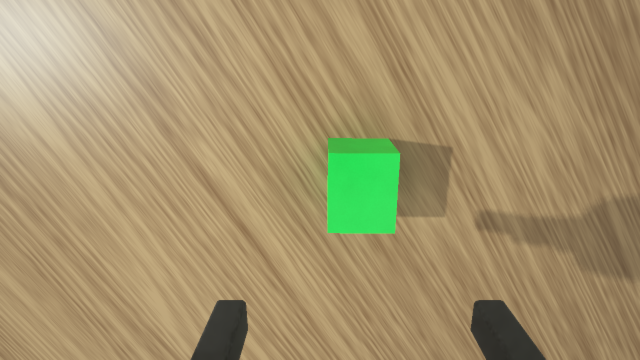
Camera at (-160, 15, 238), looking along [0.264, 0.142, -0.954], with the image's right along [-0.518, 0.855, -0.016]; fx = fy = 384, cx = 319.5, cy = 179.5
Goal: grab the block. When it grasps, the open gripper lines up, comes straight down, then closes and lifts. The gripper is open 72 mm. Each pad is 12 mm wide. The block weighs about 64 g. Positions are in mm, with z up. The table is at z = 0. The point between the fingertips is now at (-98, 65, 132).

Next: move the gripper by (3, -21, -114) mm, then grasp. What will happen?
A finger hits the block on the way in.

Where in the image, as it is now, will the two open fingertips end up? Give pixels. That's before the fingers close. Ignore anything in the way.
(250, 182) and (371, 182)

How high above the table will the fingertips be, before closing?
19 mm

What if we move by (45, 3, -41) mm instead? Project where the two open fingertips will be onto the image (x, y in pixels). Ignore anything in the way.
(225, 332) and (382, 332)

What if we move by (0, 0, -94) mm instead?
(280, 207) and (410, 207)

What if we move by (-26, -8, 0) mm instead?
(264, 242) and (503, 242)
